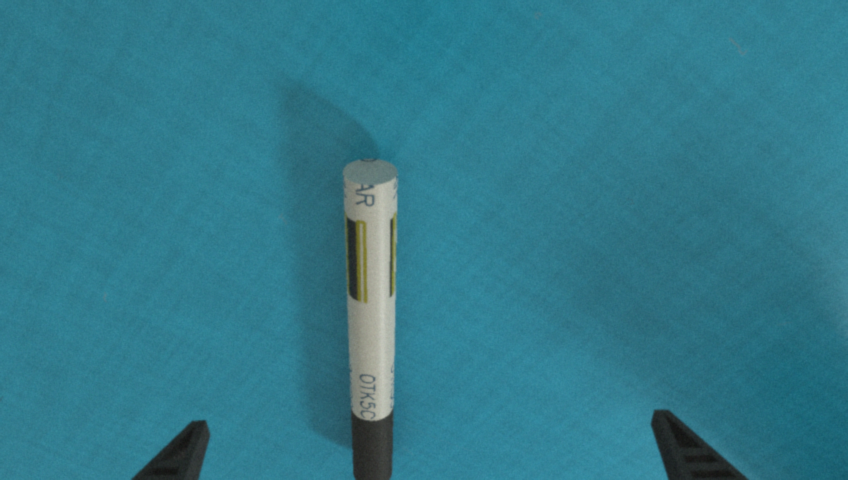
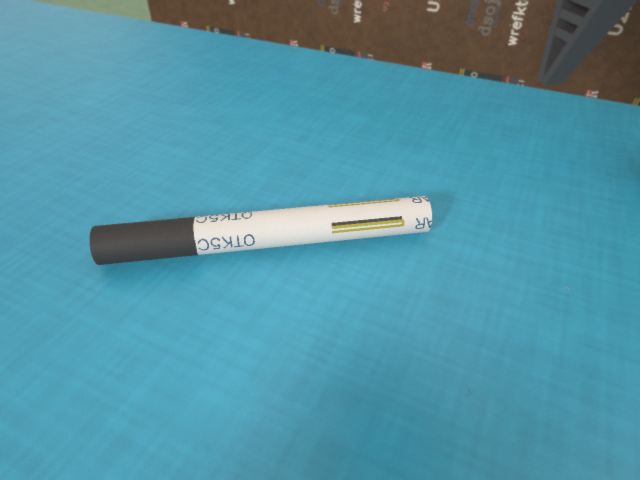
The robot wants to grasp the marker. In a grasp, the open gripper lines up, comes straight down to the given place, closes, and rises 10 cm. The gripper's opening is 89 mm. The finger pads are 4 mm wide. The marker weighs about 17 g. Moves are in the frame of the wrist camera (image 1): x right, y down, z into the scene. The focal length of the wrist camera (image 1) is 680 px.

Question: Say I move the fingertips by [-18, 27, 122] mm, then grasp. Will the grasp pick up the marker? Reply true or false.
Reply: true

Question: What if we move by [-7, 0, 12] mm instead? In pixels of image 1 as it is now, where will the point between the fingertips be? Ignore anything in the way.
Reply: [396, 408]

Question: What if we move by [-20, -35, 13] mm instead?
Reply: [339, 248]

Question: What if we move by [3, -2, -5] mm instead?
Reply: [445, 418]
